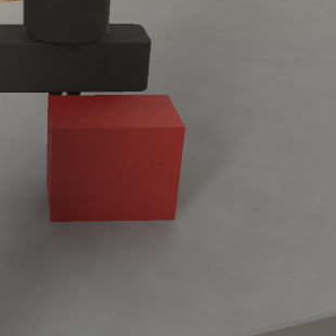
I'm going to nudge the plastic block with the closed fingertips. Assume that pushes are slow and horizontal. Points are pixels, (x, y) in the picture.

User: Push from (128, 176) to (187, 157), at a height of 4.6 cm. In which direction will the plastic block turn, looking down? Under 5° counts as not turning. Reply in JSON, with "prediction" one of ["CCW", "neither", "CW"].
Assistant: {"prediction": "CCW"}

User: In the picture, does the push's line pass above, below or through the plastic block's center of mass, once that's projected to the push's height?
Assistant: Below it

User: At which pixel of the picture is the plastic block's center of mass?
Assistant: (110, 156)

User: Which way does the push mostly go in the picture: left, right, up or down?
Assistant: right
